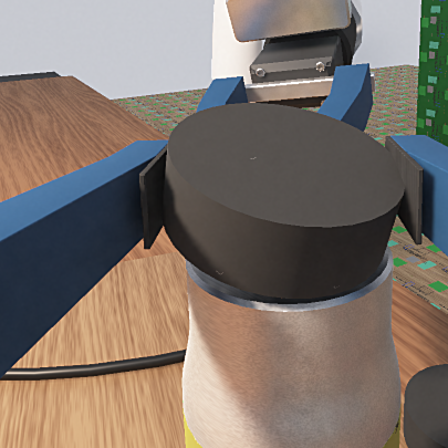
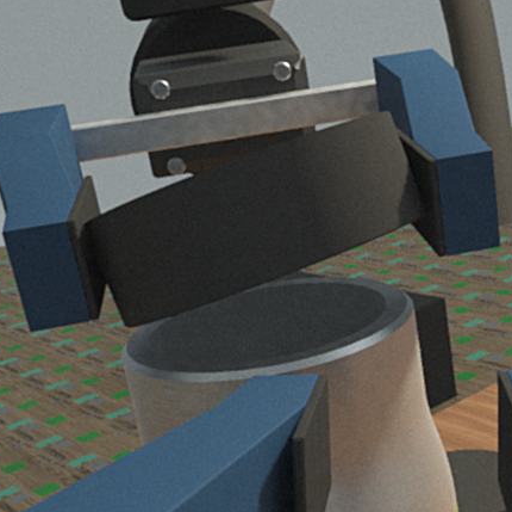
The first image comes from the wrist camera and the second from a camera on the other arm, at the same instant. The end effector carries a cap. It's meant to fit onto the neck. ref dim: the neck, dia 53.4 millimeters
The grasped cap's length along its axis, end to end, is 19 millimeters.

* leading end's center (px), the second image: [277, 268]
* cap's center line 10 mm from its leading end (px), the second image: [257, 216]
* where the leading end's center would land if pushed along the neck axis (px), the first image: [275, 248]
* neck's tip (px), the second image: [268, 319]
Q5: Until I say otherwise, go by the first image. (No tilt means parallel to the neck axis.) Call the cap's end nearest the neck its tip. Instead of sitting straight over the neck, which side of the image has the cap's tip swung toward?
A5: Left
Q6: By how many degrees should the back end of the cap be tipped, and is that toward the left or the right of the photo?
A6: 11°, toward the left.
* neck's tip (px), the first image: [288, 247]
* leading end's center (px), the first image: [275, 216]
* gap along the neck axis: 8.9 mm
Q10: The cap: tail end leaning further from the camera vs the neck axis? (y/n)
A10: no
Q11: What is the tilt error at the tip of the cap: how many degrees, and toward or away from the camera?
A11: 12° away from the camera
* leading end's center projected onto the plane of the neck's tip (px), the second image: [286, 315]
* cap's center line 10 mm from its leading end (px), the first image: [281, 183]
